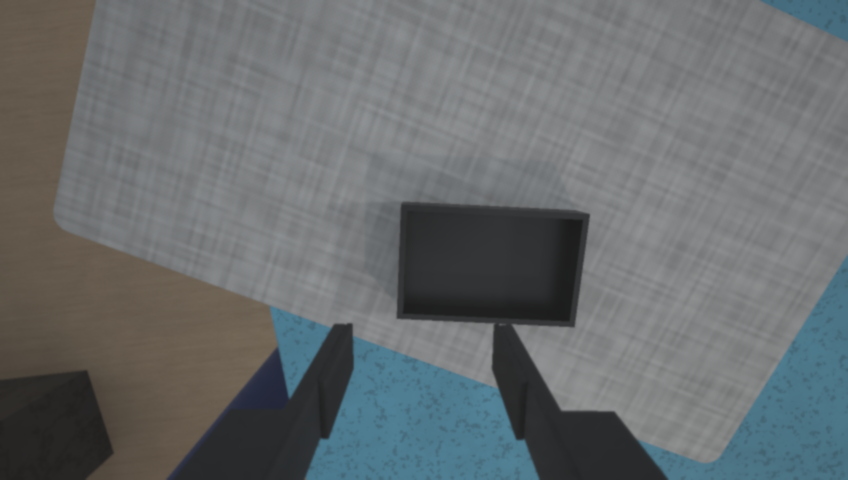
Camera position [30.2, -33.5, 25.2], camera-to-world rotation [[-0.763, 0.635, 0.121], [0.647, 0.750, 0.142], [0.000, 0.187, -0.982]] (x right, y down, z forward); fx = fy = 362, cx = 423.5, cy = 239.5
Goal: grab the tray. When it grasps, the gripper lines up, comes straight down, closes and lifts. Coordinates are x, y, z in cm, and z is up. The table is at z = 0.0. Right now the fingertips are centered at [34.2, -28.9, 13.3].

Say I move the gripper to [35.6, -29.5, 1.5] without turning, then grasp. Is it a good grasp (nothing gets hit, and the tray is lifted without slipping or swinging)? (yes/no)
yes

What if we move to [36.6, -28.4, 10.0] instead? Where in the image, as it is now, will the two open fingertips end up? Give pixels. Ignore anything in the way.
[336, 349] and [443, 350]

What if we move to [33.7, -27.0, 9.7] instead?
[404, 332] and [511, 333]
